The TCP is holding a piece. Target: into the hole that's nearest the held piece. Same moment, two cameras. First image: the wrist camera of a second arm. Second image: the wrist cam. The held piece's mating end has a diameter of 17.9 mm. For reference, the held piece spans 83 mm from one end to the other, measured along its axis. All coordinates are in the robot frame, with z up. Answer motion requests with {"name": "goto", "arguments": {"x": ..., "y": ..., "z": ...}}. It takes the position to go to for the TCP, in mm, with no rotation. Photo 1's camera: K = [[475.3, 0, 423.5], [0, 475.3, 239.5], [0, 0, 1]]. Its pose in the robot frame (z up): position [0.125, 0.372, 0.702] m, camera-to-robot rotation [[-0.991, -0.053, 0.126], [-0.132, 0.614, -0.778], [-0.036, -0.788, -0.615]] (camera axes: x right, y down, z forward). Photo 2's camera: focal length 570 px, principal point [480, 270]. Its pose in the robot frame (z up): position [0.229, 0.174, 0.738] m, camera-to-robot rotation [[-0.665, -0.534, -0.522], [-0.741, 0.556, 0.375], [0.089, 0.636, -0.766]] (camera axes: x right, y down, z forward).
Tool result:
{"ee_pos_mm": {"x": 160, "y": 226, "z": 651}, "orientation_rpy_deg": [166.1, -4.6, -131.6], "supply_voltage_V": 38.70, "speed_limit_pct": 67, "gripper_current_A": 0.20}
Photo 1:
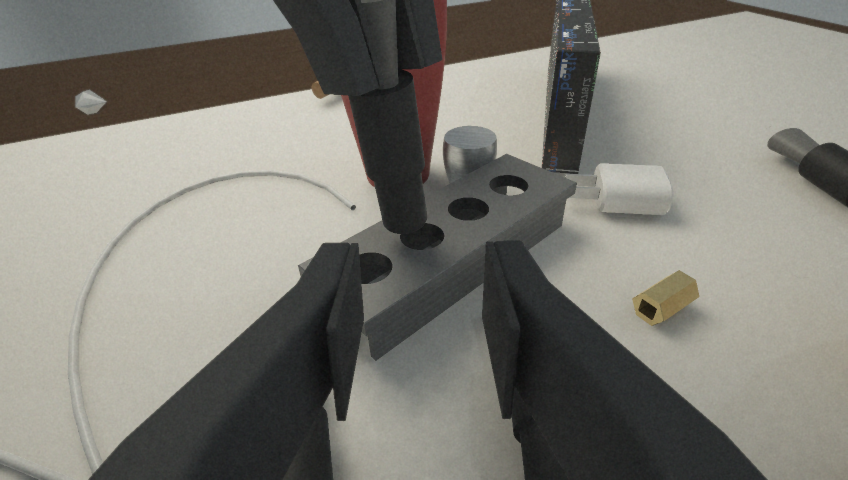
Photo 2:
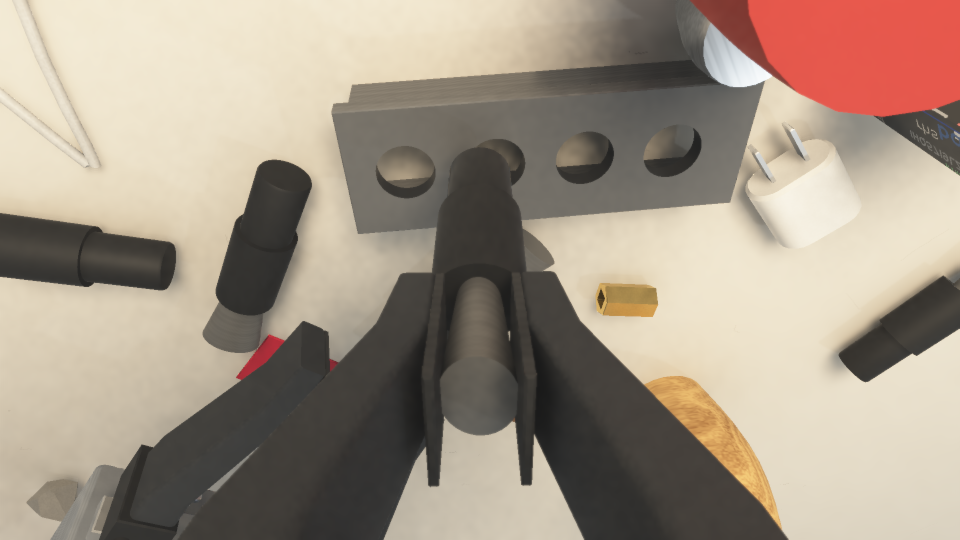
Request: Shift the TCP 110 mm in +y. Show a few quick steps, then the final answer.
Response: Now at {"x": 160, "y": 226, "z": 651}
Move by {"x": 0, "y": 110, "z": 0}
x: 160 + 0 = 160
y: 226 + 110 = 336
z: 651 + 0 = 651
Final answer: {"name": "goto", "arguments": {"x": 160, "y": 336, "z": 651}}
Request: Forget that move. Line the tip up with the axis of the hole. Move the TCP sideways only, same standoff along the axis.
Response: {"name": "goto", "arguments": {"x": 154, "y": 224, "z": 651}}
